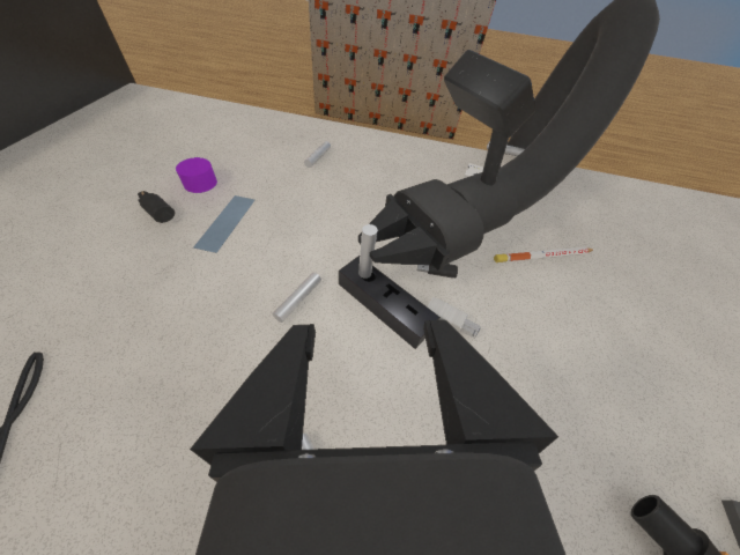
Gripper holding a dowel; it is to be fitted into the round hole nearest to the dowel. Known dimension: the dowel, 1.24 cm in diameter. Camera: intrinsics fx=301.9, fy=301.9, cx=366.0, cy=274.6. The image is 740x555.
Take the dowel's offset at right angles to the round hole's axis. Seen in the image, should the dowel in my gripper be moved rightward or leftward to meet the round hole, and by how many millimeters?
Rightward, 3.9 mm
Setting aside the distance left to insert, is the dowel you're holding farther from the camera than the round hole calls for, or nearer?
Farther
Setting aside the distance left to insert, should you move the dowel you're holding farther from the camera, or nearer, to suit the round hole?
Nearer
